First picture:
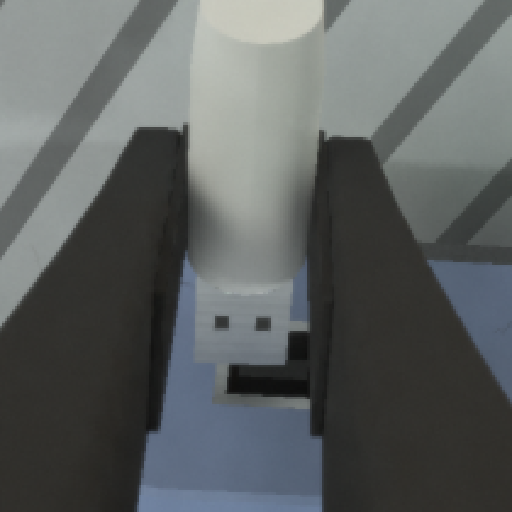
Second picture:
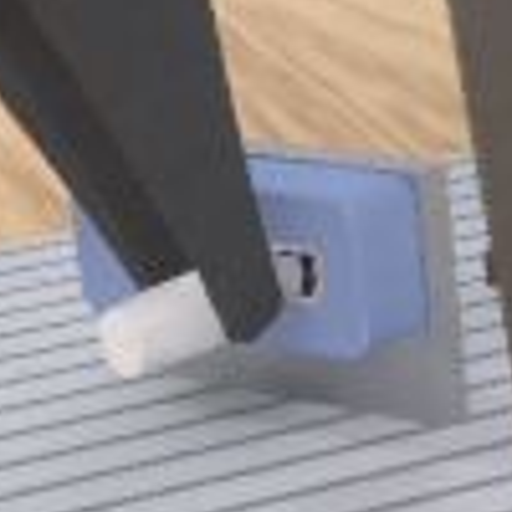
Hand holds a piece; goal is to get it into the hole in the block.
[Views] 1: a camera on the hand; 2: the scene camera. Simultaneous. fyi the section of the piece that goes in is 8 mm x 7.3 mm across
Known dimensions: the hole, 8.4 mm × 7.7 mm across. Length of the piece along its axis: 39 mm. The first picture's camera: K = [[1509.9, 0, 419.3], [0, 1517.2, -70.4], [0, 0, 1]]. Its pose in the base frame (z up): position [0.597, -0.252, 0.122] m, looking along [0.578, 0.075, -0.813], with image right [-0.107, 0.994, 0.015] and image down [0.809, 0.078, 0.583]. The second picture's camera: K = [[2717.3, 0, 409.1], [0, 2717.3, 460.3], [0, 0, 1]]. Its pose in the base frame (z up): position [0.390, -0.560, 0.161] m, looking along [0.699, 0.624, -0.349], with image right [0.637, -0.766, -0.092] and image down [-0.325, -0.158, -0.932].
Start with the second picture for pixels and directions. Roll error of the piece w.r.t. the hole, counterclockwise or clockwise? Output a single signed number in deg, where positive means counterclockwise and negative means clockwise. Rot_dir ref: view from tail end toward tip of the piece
+1.7

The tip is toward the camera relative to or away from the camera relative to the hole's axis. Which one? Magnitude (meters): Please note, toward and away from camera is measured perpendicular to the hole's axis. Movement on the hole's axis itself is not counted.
toward, 0.0036 m
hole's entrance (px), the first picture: [274, 362]
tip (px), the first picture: [241, 332]
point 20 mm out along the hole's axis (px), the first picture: [286, 211]
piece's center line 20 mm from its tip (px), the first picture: [251, 173]
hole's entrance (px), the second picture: [298, 274]
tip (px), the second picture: [285, 276]
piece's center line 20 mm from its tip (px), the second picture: [203, 309]
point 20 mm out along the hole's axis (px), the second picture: [217, 307]
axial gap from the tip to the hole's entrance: 0.0063 m
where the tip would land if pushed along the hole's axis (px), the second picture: [310, 265]
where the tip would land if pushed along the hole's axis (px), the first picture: [239, 377]

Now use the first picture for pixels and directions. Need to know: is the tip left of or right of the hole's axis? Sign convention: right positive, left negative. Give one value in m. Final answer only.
-0.0032
